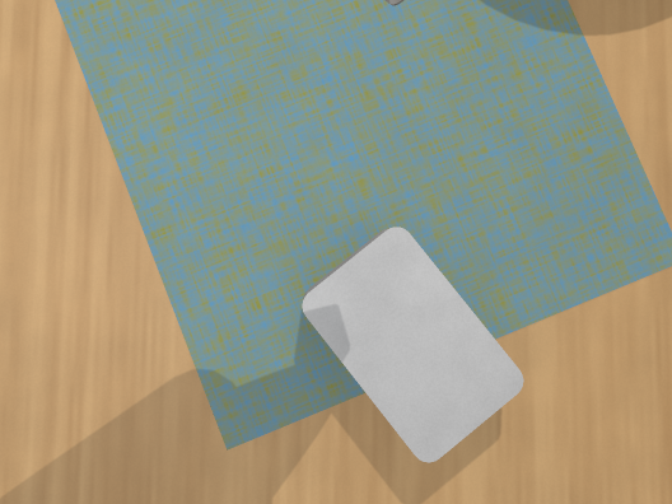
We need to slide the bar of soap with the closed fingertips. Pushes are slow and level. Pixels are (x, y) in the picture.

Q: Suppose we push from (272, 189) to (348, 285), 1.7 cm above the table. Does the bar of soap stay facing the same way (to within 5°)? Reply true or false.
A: true
